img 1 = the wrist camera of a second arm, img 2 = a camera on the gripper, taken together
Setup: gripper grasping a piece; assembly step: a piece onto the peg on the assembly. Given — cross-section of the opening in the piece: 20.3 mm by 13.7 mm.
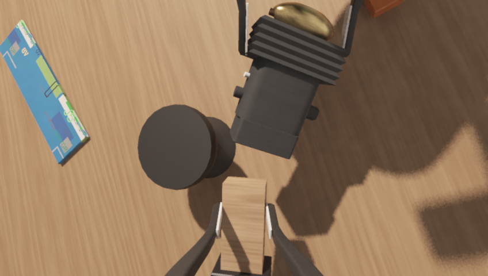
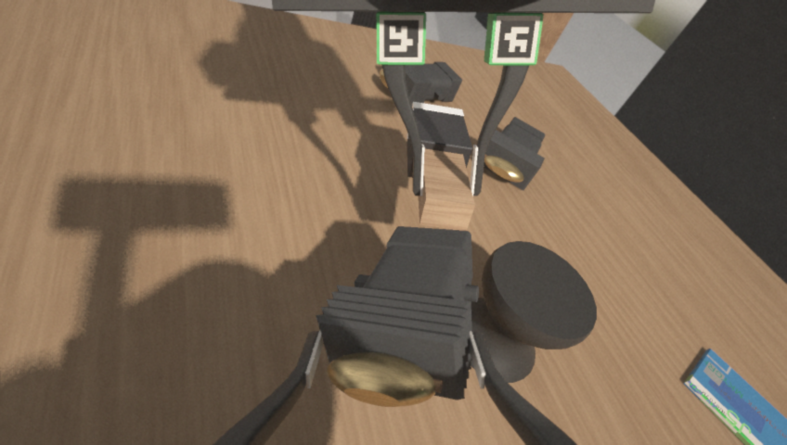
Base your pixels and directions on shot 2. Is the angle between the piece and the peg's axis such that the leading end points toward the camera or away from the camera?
Away

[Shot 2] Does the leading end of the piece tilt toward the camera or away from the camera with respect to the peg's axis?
Away

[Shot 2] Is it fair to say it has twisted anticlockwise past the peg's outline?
Yes

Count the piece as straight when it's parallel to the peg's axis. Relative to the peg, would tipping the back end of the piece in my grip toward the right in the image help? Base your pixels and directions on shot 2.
Yes

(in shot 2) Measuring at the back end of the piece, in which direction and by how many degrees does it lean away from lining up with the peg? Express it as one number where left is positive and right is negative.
+17°

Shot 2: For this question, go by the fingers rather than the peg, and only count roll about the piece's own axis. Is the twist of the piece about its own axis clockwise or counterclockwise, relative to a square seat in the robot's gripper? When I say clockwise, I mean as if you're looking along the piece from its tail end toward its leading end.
Counterclockwise

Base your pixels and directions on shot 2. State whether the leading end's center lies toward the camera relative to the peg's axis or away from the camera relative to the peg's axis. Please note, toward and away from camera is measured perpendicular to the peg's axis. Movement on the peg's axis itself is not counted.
Away

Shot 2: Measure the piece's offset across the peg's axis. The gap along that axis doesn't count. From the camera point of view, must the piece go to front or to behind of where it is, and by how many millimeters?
To front, 4.3 mm
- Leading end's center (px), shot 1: [258, 145]
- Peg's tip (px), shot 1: [245, 181]
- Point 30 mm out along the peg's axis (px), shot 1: [247, 118]
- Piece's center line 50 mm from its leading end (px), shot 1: [295, 45]
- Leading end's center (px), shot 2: [434, 252]
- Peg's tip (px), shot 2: [446, 215]
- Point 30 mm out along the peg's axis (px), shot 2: [454, 266]
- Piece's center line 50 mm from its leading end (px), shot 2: [392, 350]
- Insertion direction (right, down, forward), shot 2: [0.01, -0.61, 0.80]
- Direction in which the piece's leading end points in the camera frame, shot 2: [0.32, -0.50, 0.80]
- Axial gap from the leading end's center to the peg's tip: 16.9 mm
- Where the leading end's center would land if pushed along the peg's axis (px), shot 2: [432, 225]
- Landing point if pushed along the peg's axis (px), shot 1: [256, 178]
